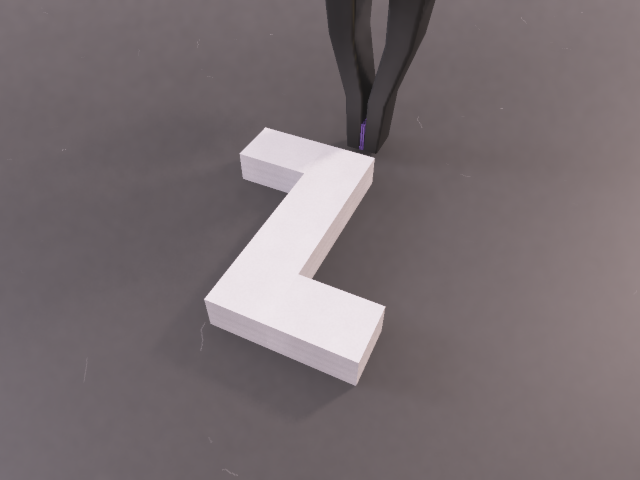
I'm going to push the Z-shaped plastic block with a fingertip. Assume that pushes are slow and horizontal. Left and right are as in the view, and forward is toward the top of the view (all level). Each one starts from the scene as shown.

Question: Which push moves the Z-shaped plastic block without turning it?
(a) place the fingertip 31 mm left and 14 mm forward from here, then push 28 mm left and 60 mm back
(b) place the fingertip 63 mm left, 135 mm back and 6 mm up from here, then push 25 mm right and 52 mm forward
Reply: (b)

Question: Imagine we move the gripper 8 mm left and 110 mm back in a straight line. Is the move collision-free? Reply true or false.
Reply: false

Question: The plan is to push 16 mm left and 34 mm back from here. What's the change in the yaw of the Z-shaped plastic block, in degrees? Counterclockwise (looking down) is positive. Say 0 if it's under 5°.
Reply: 0

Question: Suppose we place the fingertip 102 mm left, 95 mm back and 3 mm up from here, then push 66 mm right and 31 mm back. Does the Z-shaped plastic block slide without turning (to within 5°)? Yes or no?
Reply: No

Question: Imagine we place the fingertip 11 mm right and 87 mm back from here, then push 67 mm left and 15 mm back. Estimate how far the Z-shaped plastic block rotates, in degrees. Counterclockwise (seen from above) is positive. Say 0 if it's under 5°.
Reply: -27

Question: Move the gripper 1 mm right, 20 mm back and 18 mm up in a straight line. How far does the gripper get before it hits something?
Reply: All the way
